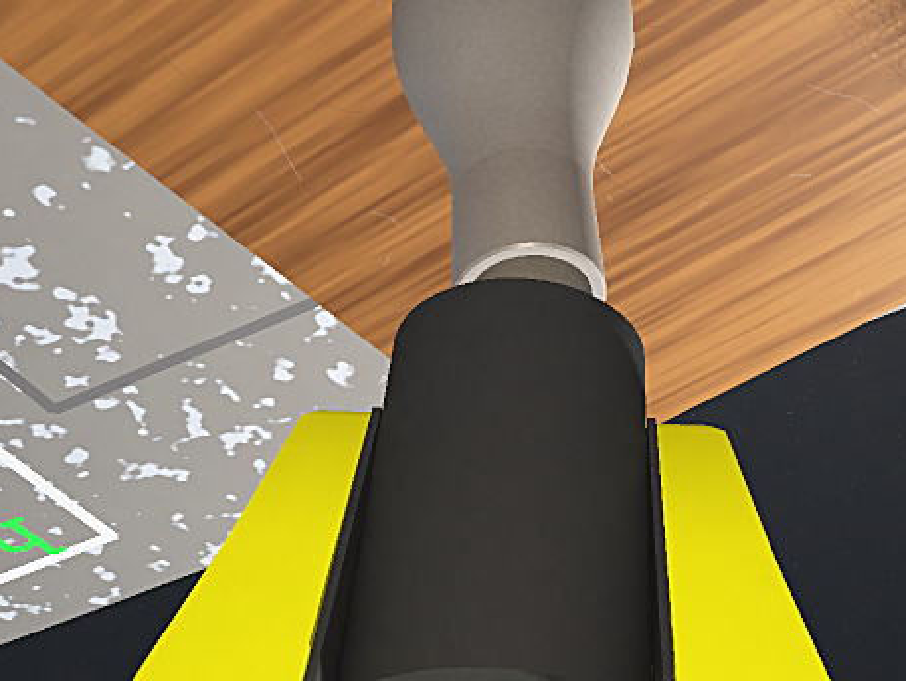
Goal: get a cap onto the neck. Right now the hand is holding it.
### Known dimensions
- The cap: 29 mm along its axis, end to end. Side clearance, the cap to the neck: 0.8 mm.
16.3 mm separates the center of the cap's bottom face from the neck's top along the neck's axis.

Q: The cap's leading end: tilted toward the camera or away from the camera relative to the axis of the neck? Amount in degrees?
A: 5° toward
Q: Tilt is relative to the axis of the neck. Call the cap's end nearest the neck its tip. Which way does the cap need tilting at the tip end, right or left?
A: Left
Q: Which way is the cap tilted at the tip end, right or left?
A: Right
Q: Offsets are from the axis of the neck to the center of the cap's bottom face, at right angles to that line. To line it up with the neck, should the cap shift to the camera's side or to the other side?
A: the other side
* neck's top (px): (529, 300)
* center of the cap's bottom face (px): (519, 353)
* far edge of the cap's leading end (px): (524, 422)
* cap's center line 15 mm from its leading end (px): (506, 526)
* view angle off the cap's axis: 56°
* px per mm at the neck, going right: 9.7
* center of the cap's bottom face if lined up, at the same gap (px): (538, 438)
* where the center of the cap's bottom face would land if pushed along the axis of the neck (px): (512, 217)
